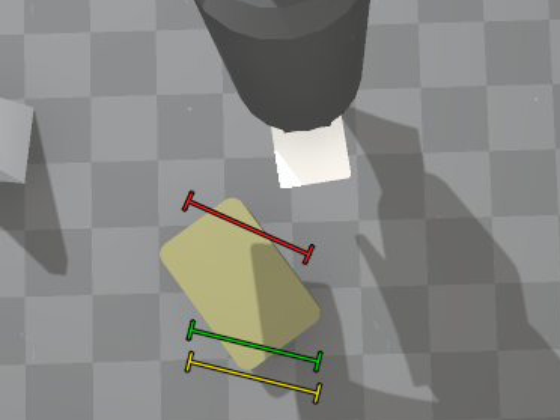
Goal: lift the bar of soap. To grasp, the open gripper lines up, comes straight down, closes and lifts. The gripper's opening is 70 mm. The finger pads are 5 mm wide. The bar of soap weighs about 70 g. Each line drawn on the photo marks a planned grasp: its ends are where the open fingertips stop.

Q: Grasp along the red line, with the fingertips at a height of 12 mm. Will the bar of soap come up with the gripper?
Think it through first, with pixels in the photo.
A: Open fingertips: (188, 201) and (308, 254)
Way in: clear.
The fingers overlap it by 10 mm from their tips.
They meet a corner or a slope.
That's too steep for friction to hold.
Answer: No
